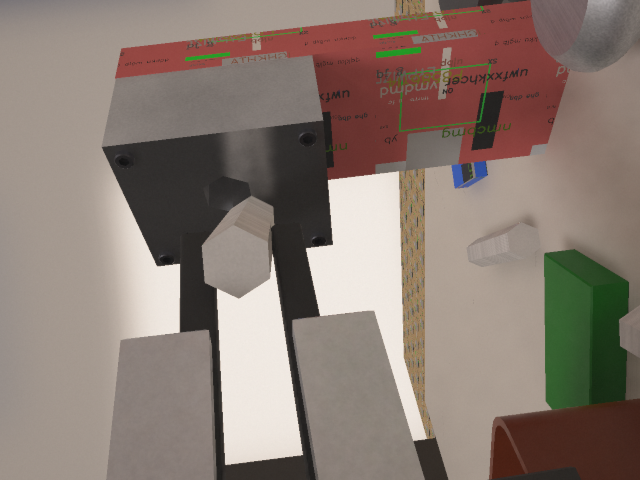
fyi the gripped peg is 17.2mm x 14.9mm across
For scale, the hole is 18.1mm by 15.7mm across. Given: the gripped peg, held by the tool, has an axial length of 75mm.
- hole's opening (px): (228,194)
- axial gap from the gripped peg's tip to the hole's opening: 6 mm
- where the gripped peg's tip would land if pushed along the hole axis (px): (252,208)
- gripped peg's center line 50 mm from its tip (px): (243,243)
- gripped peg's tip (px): (252,219)
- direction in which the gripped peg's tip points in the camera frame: [-0.06, -0.16, 0.98]
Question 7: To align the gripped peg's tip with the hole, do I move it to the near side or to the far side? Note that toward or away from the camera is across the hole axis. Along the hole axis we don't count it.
near side
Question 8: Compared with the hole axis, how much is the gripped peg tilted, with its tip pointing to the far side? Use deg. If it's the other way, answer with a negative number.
40
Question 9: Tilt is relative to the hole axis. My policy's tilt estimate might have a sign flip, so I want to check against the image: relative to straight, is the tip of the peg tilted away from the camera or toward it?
The tip is tilted away from the camera.
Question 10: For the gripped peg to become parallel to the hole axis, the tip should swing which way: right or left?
left
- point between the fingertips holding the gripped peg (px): (242,238)
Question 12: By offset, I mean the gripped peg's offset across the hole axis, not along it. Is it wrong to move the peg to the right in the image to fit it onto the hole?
Yes
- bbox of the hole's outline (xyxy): [203, 176, 251, 211]
